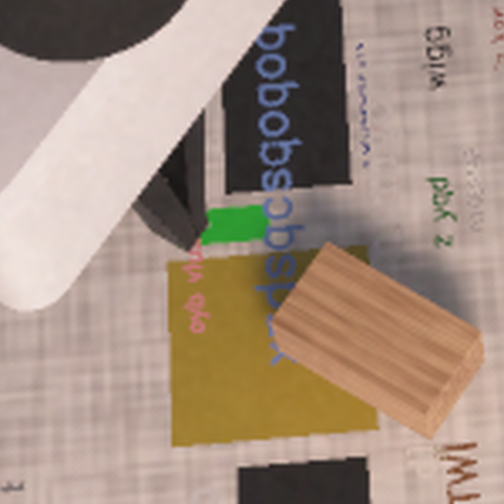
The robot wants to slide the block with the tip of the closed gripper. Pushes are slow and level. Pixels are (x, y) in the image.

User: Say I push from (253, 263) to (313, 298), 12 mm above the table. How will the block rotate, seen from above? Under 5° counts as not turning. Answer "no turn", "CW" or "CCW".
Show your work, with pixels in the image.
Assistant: In the image, it goes mostly right.
The center of mass is at (378, 341).
The push's line passes through the center of mass.
Pushing right, through the center of mass, slides it with almost no turn.
Answer: no turn
